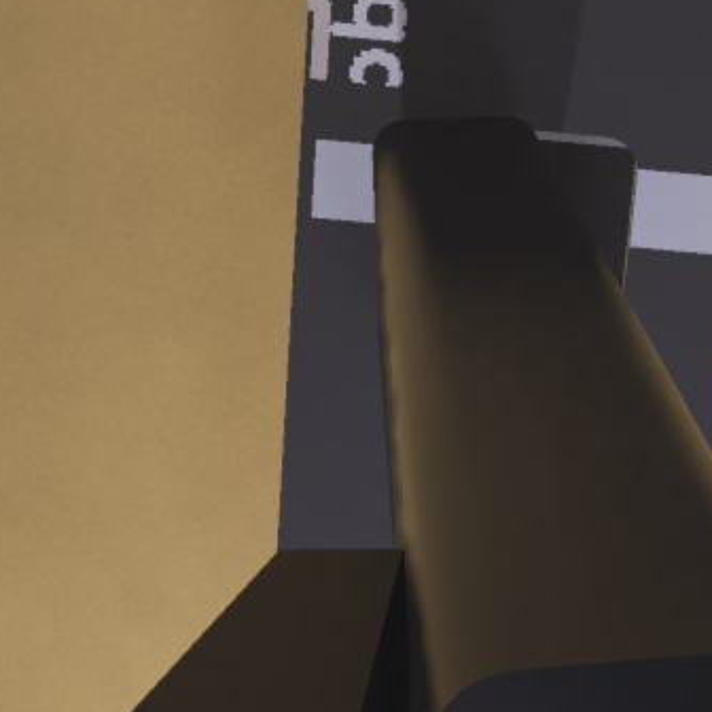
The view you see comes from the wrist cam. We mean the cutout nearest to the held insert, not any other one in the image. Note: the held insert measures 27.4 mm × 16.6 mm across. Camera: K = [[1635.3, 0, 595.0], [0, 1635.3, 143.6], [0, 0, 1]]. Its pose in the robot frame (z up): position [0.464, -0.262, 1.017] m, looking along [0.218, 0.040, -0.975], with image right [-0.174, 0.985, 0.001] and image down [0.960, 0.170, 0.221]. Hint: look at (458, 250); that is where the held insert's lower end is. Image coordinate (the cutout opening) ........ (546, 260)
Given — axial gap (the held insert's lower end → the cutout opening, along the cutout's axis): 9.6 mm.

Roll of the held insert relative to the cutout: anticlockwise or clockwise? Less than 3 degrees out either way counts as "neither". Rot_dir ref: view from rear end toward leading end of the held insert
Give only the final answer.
anticlockwise
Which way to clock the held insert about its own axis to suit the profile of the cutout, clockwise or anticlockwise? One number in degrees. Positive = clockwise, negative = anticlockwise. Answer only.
6
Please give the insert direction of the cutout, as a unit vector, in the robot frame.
[0.00, 0.00, -1.00]
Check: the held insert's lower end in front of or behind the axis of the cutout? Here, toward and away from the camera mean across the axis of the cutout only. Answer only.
in front
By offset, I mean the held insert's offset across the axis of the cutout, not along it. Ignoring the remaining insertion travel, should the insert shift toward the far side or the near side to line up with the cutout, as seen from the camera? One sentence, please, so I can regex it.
It should shift toward the far side.
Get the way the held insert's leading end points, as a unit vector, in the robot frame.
[0.03, -0.15, -0.99]
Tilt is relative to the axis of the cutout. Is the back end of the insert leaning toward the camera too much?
Yes
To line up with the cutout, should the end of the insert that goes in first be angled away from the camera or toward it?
toward
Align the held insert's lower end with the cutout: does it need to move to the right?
yes
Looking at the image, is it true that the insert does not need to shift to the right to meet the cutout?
No
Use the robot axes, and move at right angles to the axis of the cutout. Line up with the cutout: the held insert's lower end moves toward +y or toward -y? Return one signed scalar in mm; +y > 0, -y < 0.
9
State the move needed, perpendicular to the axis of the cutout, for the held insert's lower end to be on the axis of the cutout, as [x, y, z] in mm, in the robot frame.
[2.4, 9.2, 0.0]
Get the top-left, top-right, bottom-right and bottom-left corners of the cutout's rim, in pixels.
(476, 125), (640, 140), (614, 391), (455, 377)
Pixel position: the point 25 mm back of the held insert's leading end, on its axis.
(479, 332)
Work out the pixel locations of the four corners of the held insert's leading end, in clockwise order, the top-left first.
(370, 120), (538, 114), (541, 374), (380, 383)
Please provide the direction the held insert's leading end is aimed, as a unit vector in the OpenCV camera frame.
[-0.15, -0.22, 0.96]
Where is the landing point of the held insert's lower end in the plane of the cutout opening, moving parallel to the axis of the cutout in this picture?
(465, 225)
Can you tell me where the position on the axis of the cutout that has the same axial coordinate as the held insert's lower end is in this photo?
(544, 288)
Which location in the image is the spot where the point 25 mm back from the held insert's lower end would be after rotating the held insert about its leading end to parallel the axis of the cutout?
(435, 333)
